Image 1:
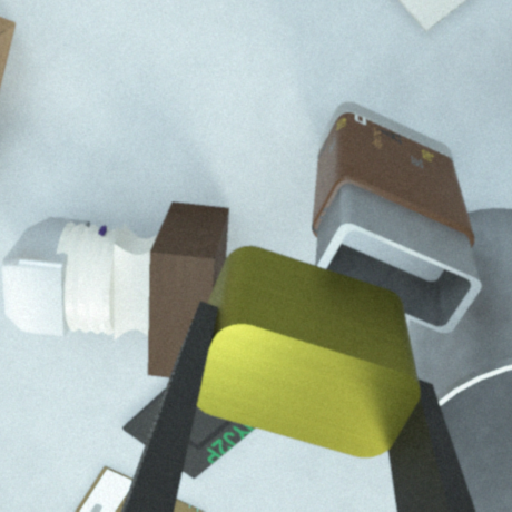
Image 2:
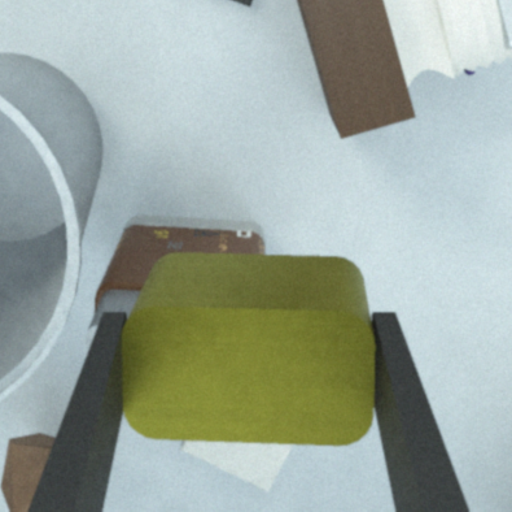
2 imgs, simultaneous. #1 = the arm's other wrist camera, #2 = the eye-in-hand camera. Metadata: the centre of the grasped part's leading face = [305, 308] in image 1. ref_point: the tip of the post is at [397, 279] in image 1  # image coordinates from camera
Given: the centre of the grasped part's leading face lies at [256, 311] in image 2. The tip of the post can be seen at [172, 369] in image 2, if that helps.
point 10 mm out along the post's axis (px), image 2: [167, 396]
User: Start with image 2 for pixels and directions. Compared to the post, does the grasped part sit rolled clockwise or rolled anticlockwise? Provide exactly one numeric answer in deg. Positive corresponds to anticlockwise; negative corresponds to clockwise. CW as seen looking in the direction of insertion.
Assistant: 3
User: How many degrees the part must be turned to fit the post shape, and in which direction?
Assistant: 3° clockwise
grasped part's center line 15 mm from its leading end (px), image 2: [250, 349]
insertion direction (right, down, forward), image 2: [0.00, -0.10, 0.99]
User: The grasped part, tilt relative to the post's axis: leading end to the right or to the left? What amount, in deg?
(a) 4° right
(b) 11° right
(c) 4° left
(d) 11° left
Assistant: a
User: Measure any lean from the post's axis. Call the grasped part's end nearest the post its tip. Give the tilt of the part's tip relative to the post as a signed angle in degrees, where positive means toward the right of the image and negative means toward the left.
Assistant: +4°
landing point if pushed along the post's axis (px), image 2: [256, 305]
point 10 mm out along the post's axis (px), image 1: [400, 309]
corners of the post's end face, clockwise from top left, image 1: [343, 219], [485, 282], [448, 336], [310, 277]
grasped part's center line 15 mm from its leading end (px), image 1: [305, 358]
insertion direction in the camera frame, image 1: [0.05, -0.38, 0.93]
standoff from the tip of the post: 0.28 cm
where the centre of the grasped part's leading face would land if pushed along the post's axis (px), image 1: [306, 299]
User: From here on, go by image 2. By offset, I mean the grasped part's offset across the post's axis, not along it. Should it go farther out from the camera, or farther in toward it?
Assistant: Farther out from the camera, 13.7 mm.
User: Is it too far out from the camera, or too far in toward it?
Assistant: Too far in toward the camera, 13.7 mm.
